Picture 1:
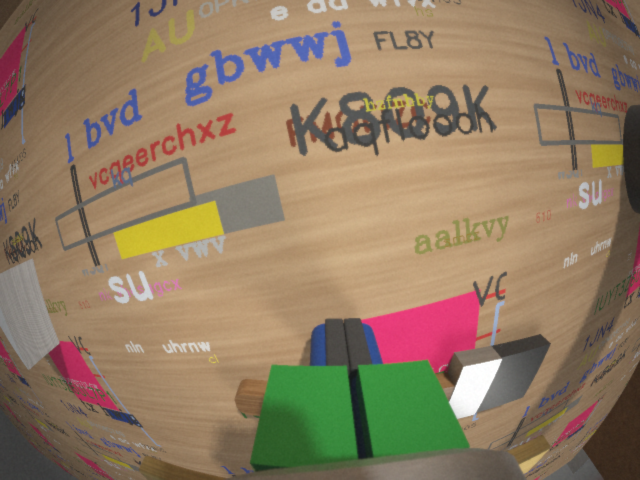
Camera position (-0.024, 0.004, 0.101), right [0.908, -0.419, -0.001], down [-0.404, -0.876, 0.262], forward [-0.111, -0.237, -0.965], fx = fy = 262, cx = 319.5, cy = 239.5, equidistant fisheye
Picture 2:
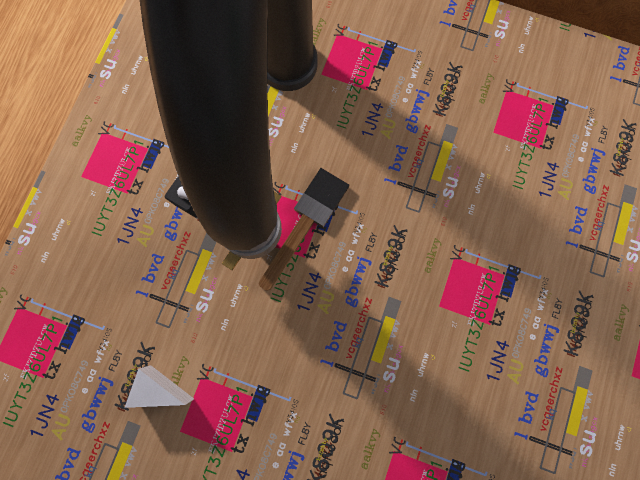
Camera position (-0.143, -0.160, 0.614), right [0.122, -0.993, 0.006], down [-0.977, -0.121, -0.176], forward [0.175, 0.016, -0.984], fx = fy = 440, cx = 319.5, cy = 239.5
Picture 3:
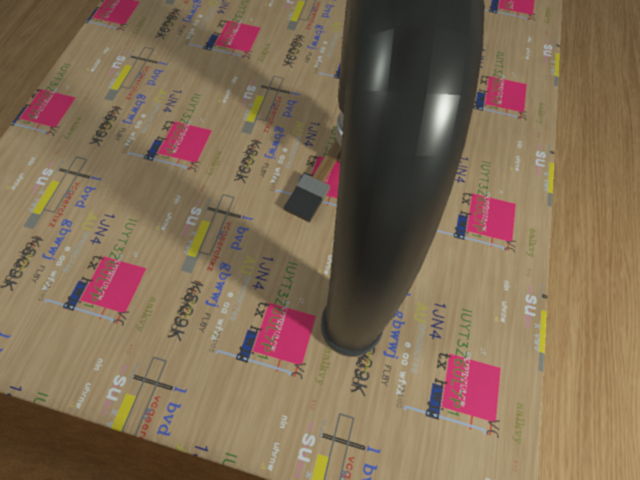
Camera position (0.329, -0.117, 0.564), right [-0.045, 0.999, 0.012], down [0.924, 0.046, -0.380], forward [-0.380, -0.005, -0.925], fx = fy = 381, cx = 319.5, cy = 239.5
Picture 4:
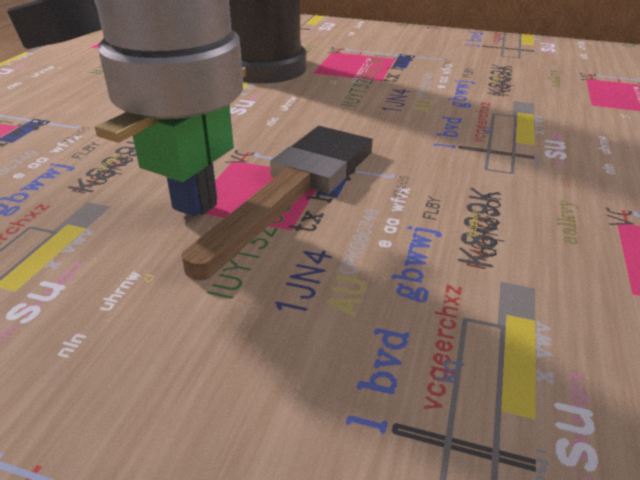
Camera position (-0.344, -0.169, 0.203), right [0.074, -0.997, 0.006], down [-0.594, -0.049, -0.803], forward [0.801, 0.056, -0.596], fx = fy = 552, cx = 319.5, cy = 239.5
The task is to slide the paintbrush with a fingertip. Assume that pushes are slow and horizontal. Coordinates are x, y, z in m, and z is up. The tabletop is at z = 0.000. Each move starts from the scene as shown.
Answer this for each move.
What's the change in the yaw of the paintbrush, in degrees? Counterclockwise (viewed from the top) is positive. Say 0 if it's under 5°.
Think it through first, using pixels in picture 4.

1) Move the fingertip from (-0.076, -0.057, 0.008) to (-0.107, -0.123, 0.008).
Center of mass: (297, 178)
Path: (168, 227) to (267, 264)
Looking along the push, its line passes 0.092 m right of the center of mass.
Pushing on the right turns it counterclockwise.
Answer: 26

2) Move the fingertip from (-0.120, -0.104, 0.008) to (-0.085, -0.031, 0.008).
Center of mass: (297, 178)
Path: (229, 277) to (120, 234)
Looking along the push, its line passes 0.112 m left of the center of mass.
Pushing on the left turns it clockwise.
Answer: -29
